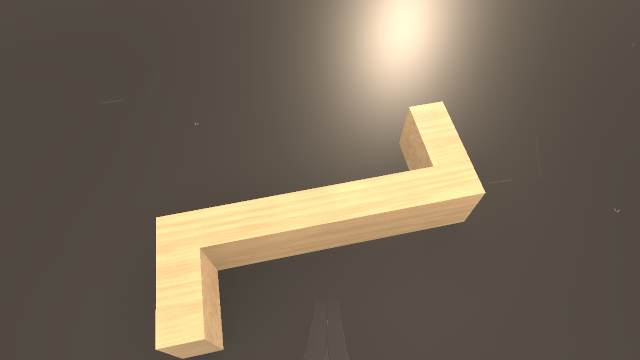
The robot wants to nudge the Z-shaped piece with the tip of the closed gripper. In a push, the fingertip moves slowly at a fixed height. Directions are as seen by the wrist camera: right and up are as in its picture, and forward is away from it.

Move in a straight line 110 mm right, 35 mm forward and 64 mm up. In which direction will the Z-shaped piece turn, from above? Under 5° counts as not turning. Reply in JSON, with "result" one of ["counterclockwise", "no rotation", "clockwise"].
{"result": "no rotation"}
